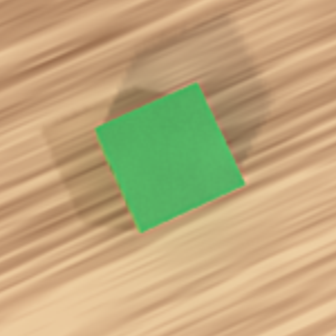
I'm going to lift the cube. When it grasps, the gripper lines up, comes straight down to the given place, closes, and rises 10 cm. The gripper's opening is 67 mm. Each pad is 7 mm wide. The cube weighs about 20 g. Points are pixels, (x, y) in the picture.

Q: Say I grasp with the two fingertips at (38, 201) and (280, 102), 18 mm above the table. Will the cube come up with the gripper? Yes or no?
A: Yes
